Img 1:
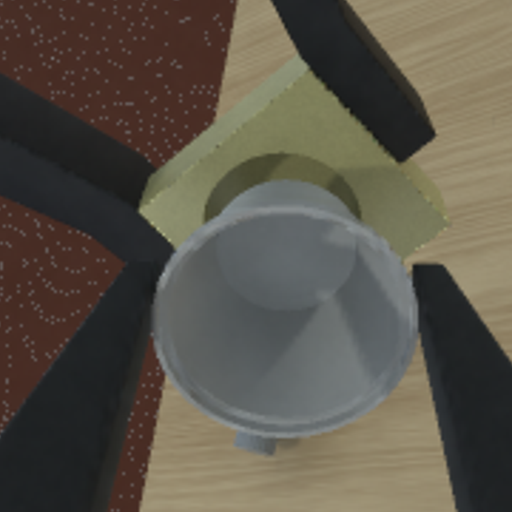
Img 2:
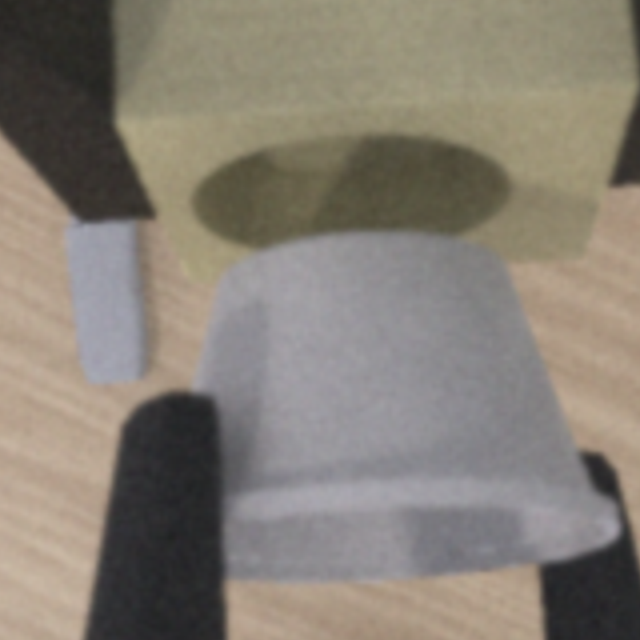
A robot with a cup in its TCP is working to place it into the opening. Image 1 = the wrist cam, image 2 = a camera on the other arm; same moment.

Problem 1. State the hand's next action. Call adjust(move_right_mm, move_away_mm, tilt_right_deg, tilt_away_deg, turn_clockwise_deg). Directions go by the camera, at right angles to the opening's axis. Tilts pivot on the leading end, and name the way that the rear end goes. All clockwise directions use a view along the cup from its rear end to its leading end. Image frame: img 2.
adjust(-0.7, -0.6, 0, 0, 0)
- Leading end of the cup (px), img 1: x=286, y=247
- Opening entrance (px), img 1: x=282, y=226
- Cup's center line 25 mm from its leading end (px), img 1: x=285, y=323
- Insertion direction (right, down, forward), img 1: [-0.01, -0.30, 0.95]
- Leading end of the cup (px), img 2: x=362, y=283
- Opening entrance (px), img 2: x=351, y=201
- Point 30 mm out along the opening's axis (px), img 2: x=368, y=501
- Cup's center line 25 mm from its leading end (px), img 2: x=377, y=539
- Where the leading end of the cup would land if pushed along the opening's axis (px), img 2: x=357, y=203
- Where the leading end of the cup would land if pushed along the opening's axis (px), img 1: x=286, y=226
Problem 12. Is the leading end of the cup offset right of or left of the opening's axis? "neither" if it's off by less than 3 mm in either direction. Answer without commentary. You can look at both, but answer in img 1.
neither
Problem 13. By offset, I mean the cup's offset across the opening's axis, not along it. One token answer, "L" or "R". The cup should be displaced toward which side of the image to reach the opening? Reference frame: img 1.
L
